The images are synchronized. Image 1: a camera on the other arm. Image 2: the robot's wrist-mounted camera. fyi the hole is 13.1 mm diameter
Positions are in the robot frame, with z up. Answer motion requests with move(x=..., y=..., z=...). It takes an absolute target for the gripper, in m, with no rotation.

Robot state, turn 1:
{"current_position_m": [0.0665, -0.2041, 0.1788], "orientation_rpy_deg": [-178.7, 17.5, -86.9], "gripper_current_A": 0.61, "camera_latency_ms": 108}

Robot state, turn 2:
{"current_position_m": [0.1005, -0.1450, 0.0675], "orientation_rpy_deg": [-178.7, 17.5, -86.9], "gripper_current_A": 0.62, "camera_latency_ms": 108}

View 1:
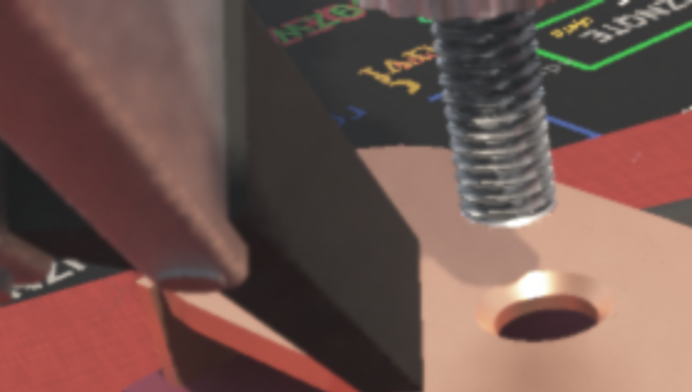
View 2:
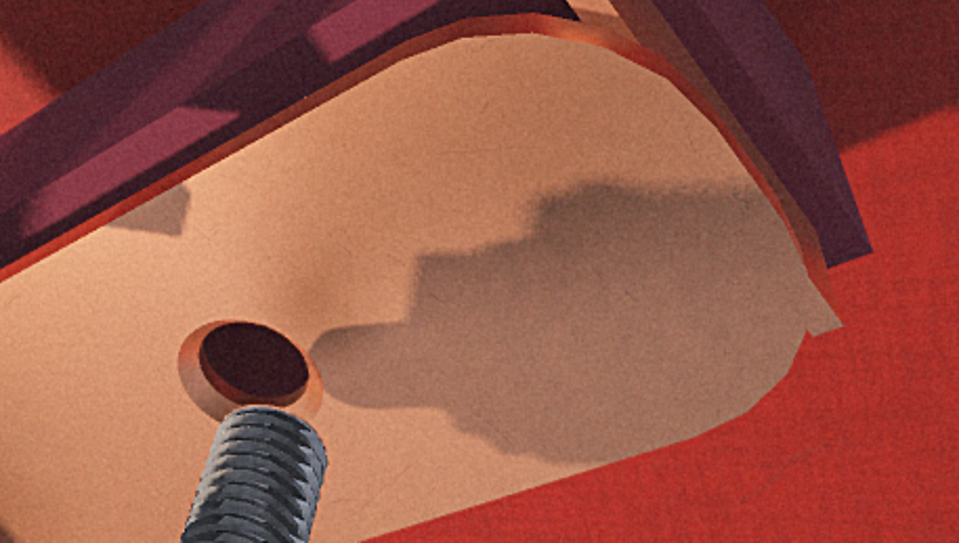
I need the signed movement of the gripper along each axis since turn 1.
[0.0340, 0.0591, -0.1113]
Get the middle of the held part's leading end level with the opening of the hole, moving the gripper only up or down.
move(x=0.1005, y=-0.1450, z=0.0565)
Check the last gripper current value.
0.62 A
